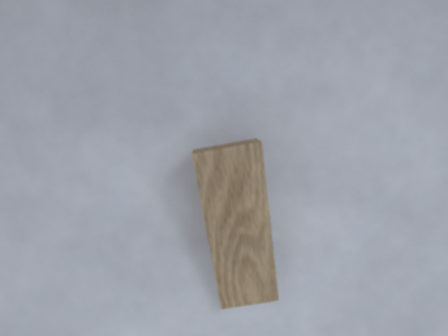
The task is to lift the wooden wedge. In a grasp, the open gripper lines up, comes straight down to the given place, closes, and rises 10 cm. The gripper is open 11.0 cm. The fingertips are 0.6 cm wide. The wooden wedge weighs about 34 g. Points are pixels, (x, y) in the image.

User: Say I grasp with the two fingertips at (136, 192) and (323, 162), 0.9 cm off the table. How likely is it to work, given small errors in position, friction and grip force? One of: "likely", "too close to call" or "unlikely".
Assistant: likely
